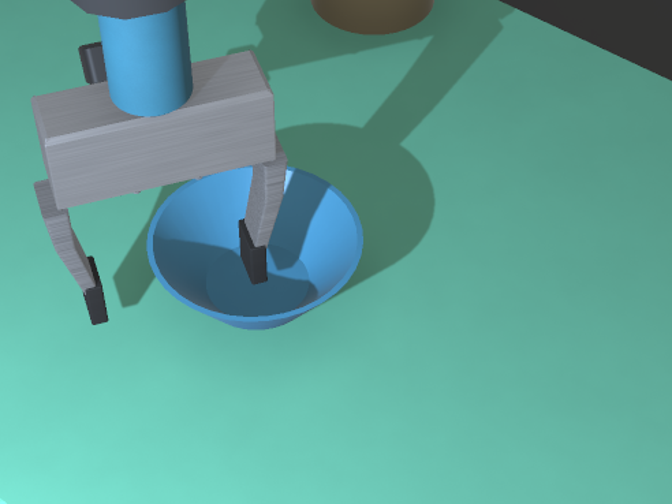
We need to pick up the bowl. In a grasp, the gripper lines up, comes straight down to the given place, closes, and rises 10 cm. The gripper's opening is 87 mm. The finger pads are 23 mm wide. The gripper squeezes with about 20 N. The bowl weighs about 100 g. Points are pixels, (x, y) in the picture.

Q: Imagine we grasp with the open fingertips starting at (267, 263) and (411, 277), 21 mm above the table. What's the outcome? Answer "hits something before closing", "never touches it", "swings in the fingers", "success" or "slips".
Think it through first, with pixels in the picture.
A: Way in: clear.
The fingers overlap it by 22 mm from their tips.
Width at the pads: 21 mm
Once gripped, the pads press on it about 20° from head-on.
Weight: about 100 g
Center of mass: (256, 265), 55 mm horizontally from the middle of where it's gripped
That's more twist than the pads can resist.
Answer: swings in the fingers
